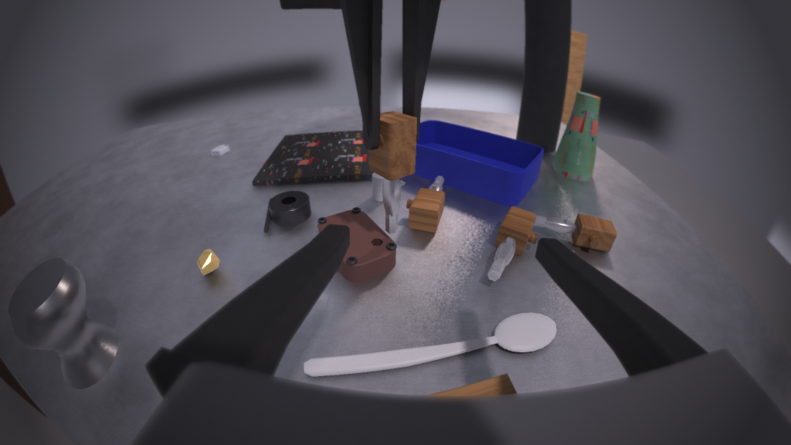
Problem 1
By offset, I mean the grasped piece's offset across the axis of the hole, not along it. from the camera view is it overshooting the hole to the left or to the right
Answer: to the right
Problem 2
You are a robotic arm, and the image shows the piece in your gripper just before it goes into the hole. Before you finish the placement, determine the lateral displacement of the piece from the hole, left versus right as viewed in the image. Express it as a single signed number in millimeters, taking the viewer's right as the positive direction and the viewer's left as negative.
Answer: +10.1 mm
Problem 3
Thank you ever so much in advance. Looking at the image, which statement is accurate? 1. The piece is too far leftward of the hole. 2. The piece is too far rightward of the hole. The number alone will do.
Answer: 2
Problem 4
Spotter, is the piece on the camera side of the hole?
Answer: No
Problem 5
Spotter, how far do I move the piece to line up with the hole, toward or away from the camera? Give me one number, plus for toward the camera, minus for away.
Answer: +6.2 mm
